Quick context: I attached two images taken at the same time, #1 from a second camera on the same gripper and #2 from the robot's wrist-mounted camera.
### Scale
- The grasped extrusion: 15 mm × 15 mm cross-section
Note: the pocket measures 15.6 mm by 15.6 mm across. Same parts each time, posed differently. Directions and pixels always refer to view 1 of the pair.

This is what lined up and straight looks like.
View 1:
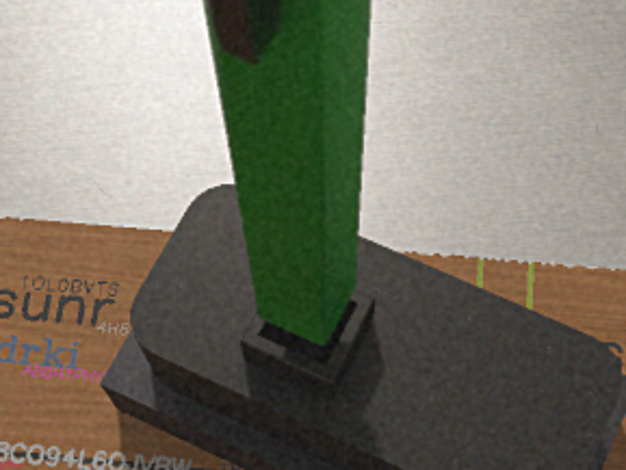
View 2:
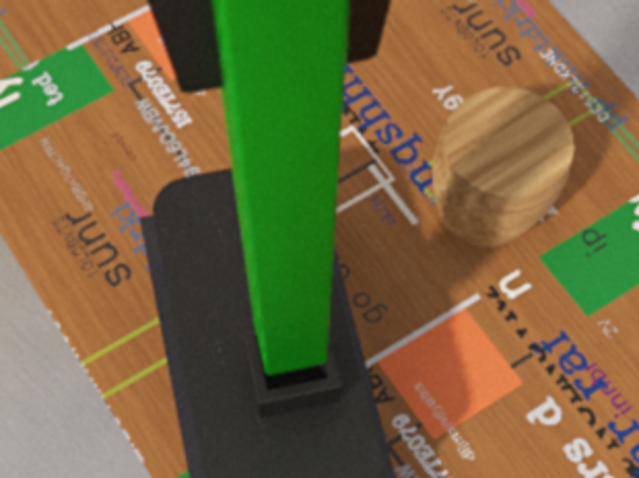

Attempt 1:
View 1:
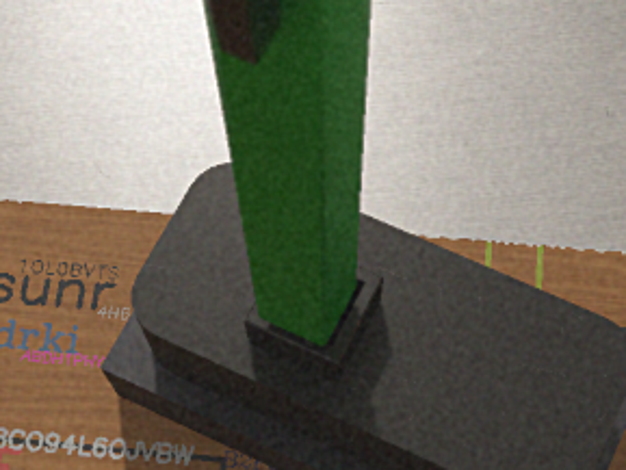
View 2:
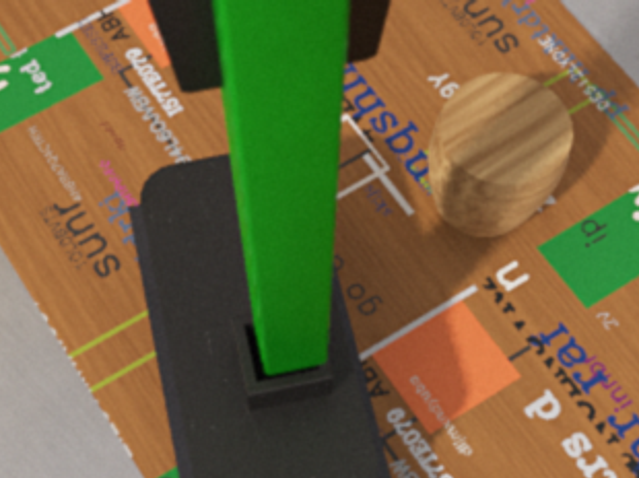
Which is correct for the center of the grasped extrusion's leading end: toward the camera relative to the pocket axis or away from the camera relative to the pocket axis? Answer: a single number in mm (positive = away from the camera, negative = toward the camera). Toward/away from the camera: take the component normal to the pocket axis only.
-1.8
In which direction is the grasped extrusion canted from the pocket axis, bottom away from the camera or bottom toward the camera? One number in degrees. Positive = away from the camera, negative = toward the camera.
0.0
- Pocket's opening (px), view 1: [314, 298]

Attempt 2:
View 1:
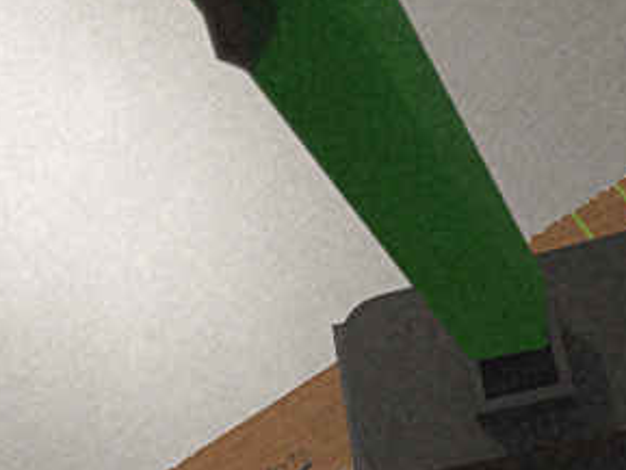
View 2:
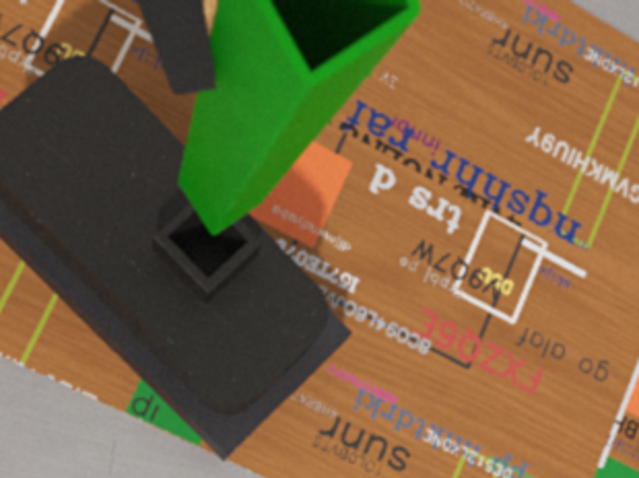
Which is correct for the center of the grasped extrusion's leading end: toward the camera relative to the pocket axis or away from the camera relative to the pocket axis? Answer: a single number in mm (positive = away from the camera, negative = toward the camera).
-2.0
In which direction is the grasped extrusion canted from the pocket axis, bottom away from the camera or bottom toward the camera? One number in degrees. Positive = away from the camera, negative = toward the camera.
-9.1
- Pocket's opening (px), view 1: [515, 358]

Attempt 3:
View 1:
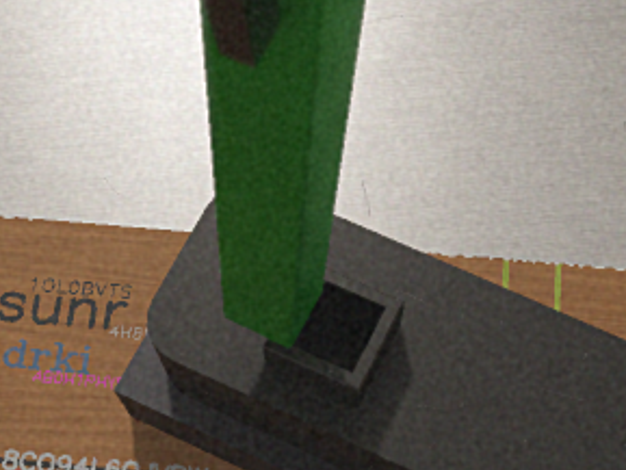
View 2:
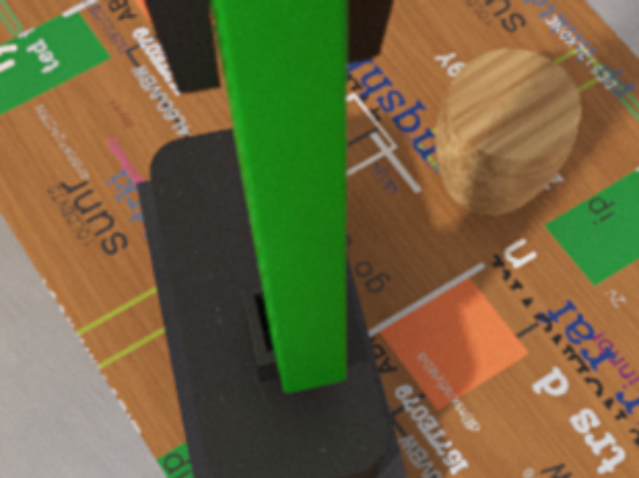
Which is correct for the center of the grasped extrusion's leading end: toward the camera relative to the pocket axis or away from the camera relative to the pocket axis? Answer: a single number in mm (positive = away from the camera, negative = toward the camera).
4.8
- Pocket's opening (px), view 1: [334, 323]

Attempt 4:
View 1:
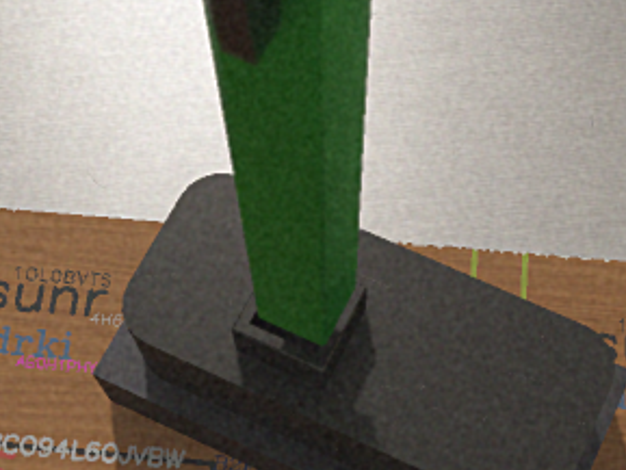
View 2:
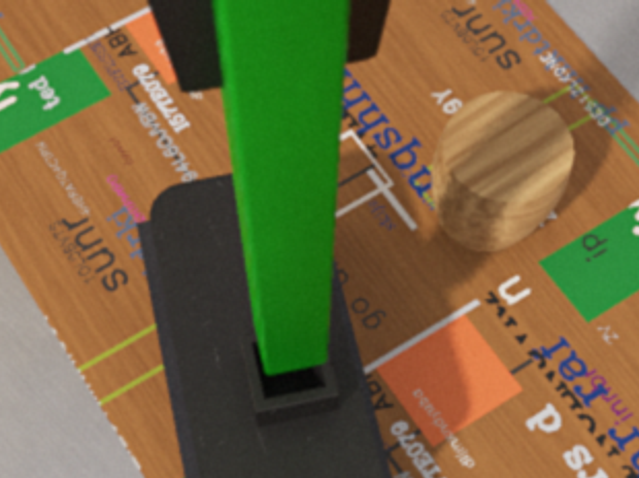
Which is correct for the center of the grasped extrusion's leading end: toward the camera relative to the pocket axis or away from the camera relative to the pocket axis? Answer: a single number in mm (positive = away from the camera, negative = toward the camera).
-2.3
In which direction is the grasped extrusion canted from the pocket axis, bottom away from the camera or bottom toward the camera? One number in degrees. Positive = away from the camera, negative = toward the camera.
0.0
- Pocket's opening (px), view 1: [299, 307]

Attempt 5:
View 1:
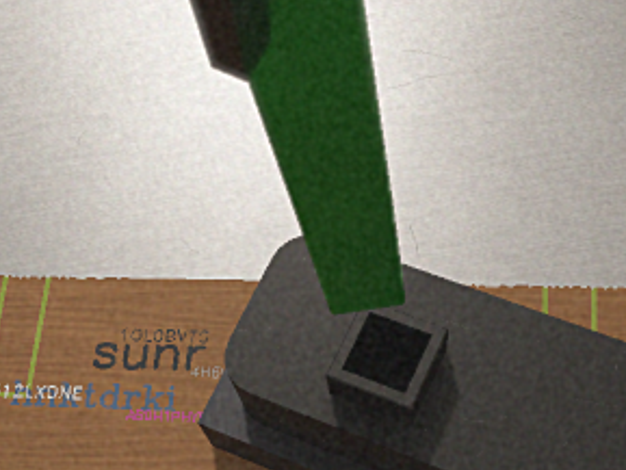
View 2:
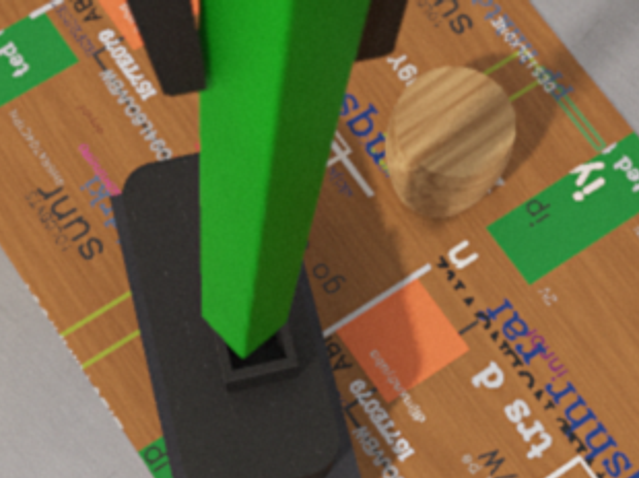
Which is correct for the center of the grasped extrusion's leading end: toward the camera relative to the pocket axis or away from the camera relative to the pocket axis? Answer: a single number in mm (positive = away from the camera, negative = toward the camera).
4.0
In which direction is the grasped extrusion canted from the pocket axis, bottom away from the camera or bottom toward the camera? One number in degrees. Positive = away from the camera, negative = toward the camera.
5.5
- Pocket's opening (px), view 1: [387, 351]
